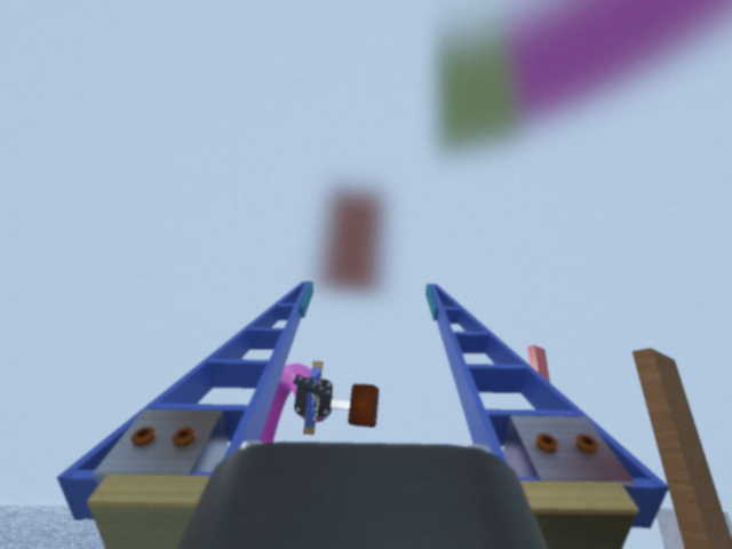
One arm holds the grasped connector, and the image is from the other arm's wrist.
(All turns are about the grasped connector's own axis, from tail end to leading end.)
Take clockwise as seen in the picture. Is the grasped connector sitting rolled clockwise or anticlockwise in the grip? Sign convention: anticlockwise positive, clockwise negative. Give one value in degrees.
-19.4
